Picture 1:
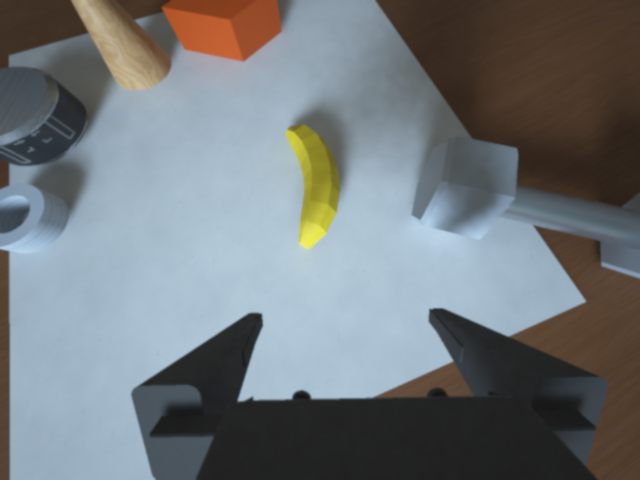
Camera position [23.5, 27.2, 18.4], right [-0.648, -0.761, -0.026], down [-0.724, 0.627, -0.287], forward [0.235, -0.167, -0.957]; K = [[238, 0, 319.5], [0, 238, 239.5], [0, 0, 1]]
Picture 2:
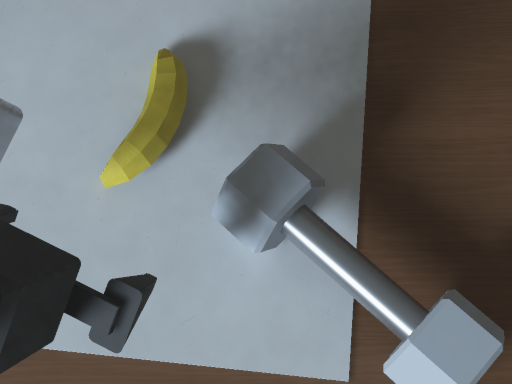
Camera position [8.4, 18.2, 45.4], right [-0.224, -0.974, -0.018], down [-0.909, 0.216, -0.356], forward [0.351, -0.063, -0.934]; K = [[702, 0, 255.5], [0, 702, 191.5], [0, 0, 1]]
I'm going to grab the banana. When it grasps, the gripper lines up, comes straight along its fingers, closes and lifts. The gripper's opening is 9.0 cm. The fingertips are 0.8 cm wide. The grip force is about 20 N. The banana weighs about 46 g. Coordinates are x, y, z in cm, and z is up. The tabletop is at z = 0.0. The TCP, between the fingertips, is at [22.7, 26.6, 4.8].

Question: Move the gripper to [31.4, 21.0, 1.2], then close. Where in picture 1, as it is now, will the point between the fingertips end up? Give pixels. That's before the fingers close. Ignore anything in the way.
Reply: [321, 182]

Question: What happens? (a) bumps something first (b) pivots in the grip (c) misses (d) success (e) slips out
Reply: d

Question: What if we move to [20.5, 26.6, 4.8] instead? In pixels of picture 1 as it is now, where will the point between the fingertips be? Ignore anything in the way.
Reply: [373, 350]

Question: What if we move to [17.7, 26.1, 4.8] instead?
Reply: [420, 389]

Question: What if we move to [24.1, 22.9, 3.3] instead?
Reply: [371, 259]

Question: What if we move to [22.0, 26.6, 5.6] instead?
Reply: [354, 327]

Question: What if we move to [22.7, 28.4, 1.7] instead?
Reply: [321, 334]

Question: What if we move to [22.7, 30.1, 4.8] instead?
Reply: [294, 362]

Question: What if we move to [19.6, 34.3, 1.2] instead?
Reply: [281, 442]
